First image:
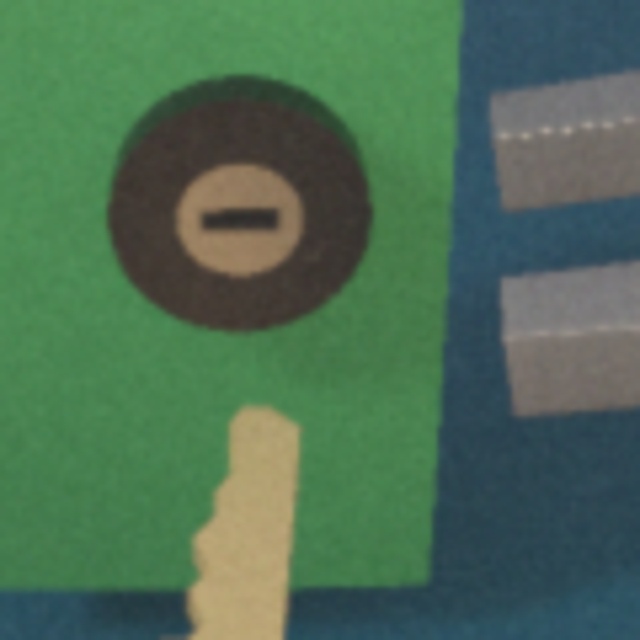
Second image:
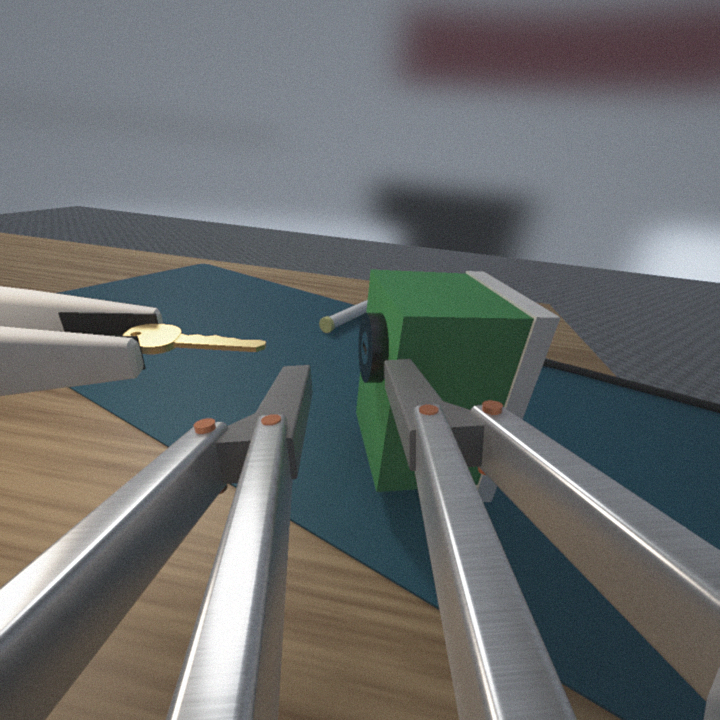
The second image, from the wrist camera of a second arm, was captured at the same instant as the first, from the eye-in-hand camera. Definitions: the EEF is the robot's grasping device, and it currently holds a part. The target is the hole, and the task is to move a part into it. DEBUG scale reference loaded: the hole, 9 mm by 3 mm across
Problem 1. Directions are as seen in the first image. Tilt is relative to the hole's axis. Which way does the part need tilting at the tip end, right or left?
Left
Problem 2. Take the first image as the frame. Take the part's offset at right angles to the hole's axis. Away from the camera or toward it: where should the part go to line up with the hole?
Away from it
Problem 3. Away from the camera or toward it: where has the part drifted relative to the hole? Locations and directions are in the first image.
Toward it
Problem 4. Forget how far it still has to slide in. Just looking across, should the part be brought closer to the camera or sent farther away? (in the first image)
farther away
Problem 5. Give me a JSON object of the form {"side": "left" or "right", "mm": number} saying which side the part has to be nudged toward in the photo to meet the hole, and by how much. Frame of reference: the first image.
{"side": "left", "mm": 1.0}
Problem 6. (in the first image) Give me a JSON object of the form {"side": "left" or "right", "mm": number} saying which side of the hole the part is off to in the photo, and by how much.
{"side": "right", "mm": 1.0}
